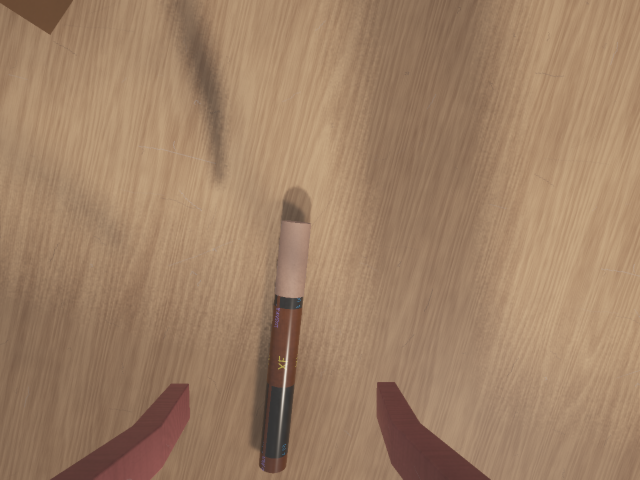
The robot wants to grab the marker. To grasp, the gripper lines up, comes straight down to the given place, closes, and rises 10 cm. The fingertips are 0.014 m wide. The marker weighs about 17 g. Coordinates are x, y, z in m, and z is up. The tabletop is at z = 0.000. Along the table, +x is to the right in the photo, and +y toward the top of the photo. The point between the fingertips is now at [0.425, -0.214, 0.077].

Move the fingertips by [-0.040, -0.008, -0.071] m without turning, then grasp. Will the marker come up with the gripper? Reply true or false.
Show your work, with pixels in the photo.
Open fingertips: [156, 352] and [285, 351]
Their height above the table: 0.007 m
Way in: a finger hits the marker at [284, 346].
Answer: false

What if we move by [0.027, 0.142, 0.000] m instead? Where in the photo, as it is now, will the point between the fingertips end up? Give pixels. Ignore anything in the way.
[356, 15]
